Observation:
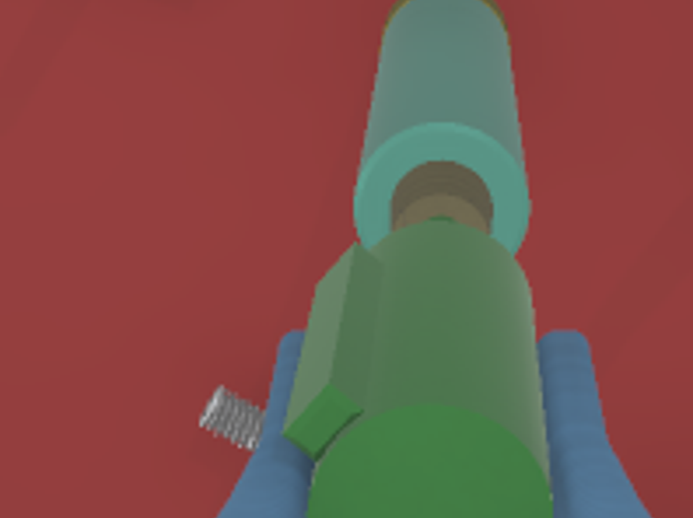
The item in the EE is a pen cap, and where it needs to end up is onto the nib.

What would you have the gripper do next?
It's lined up and straight, so push it straight on.
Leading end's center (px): (438, 310)
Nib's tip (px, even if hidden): (440, 265)
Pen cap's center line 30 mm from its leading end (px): (432, 466)
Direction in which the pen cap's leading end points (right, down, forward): [0.01, -0.31, 0.95]
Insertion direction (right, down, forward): [0.01, -0.31, 0.95]
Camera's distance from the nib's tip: 15.8 cm
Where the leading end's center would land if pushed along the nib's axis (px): (439, 265)
